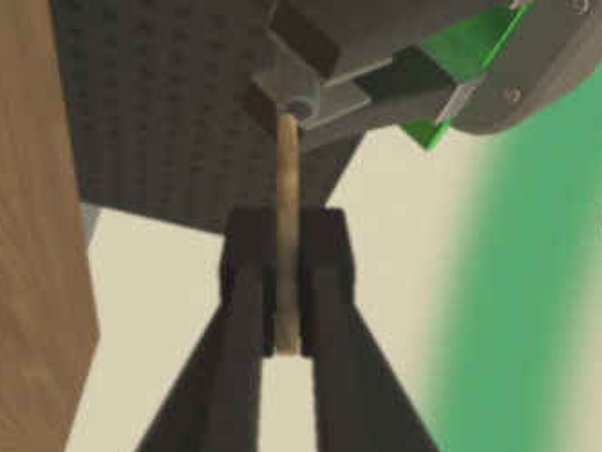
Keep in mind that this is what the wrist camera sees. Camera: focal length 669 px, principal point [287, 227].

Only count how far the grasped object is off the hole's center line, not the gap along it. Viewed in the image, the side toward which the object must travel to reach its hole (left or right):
Right

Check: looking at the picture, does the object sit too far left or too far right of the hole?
Too far left

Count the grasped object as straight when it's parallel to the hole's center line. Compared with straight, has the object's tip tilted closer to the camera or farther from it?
Closer to the camera.

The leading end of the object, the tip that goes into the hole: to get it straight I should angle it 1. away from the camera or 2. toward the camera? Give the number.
1
